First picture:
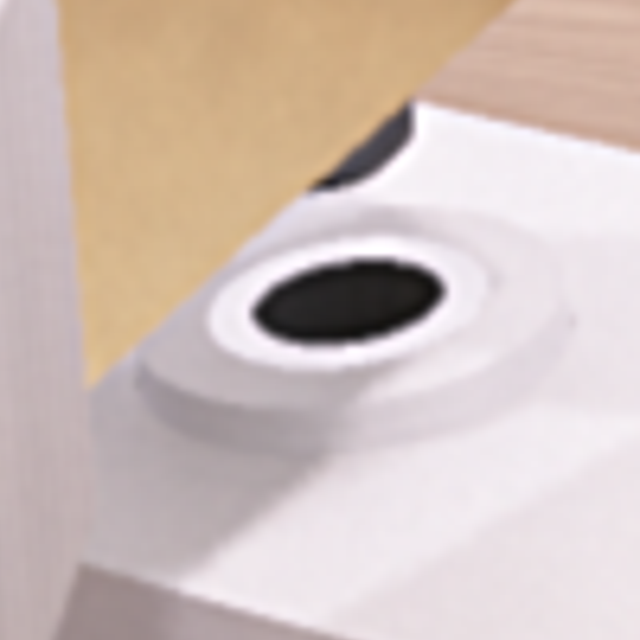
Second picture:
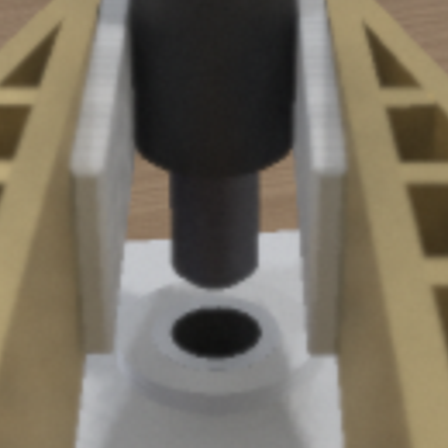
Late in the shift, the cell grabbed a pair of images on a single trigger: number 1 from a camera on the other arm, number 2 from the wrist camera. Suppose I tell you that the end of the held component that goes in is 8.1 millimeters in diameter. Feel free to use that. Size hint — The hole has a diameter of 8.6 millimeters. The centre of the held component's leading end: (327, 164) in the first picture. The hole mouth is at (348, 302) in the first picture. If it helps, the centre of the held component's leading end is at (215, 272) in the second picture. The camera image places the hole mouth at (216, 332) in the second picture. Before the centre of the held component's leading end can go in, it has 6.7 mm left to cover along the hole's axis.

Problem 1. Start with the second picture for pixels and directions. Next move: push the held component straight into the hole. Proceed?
Yes. It's lined up and straight, so push it straight in.
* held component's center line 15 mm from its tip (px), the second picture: (214, 127)
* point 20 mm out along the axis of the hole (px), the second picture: (215, 145)
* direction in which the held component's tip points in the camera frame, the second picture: [0.00, 0.91, 0.40]
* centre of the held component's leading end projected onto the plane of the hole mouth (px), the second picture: (215, 332)
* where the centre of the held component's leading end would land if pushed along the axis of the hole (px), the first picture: (347, 302)
